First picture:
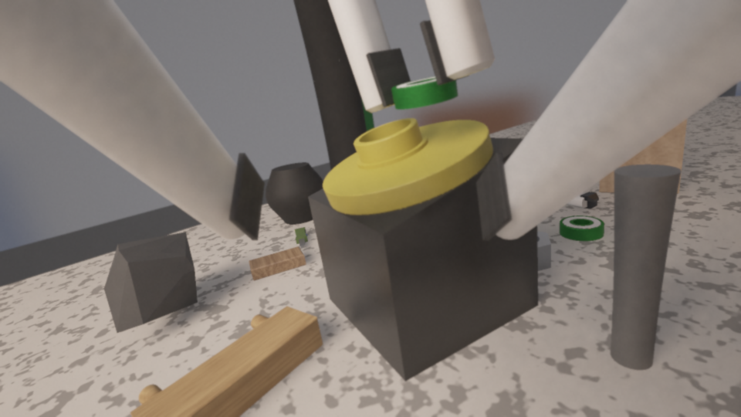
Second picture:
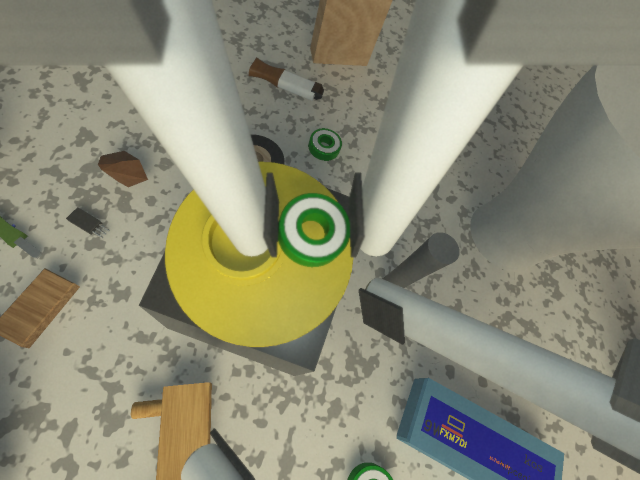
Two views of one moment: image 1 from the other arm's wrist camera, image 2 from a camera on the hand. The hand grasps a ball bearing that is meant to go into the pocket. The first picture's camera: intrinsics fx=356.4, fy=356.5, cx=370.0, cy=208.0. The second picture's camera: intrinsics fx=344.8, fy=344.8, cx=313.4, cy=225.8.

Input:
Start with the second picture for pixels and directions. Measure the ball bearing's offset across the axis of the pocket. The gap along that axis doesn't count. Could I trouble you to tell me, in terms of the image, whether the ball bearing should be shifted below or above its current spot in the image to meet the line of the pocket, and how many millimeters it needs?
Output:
Below, 0.6 mm

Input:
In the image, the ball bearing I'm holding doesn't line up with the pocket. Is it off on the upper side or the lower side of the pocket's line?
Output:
upper

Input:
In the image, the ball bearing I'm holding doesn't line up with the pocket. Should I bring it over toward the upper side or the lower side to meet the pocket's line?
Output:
lower

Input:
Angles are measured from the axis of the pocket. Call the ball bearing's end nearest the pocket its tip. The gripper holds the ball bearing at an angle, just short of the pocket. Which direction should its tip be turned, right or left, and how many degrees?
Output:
Right, 5 degrees

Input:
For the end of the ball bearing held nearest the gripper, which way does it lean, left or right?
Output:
right

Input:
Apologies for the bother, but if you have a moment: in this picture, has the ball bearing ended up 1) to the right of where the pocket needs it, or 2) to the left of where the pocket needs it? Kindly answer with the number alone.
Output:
1

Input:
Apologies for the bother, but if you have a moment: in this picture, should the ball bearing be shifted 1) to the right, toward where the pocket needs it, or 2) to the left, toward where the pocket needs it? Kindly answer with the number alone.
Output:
2

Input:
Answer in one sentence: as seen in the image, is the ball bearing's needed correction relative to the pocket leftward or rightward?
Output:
Its needed correction is leftward.

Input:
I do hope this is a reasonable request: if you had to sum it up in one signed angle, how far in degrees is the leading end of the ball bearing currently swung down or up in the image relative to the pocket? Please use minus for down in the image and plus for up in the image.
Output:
-7°
